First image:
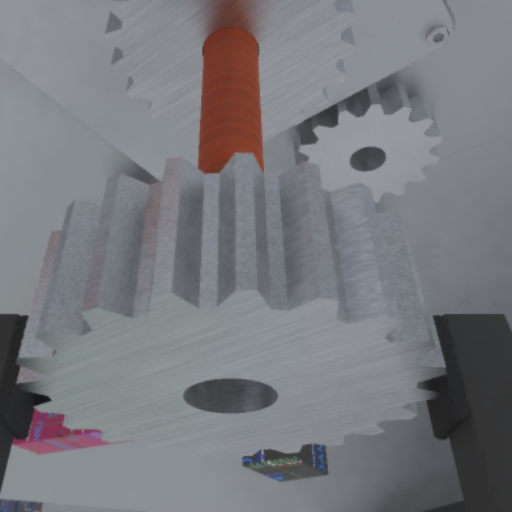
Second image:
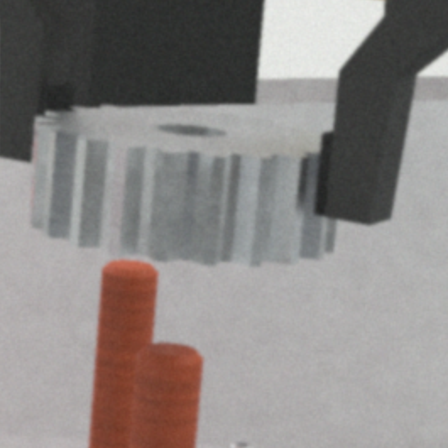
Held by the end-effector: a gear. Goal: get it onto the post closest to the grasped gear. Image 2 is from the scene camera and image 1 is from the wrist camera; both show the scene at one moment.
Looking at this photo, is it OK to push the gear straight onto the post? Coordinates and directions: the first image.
Yes. It's lined up and straight, so push it straight on.
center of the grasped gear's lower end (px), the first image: (230, 279)
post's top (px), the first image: (230, 177)
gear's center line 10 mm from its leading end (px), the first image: (230, 335)
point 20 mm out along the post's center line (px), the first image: (230, 266)
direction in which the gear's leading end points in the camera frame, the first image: [0.00, -0.77, 0.64]
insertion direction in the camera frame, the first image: [0.00, -0.78, 0.63]
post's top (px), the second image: (171, 349)
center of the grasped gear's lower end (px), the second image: (181, 232)
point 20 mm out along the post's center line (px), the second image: (179, 246)
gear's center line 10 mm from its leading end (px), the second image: (186, 180)
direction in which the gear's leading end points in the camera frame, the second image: [-0.08, 0.97, 0.24]
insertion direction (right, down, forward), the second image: [-0.07, 0.96, 0.25]
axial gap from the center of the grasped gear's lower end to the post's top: 23 mm
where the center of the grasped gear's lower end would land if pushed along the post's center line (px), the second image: (171, 349)
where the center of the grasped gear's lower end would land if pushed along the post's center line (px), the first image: (230, 176)
